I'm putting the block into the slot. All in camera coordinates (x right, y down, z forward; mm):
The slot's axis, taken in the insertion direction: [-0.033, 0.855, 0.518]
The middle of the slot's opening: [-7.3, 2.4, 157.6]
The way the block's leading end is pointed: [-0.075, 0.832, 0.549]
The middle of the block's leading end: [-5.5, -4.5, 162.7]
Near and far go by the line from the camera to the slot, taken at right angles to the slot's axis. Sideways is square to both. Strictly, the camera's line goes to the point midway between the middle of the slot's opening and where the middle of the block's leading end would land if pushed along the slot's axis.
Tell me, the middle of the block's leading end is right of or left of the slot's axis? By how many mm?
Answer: Right, 1.9 mm
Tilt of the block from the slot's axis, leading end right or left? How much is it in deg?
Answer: Left, 2.4°
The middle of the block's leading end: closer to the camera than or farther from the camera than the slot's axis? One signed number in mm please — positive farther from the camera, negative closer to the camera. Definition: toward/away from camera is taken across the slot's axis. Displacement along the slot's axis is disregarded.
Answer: 7.9
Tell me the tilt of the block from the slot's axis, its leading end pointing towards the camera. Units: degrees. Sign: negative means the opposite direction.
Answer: -2.3
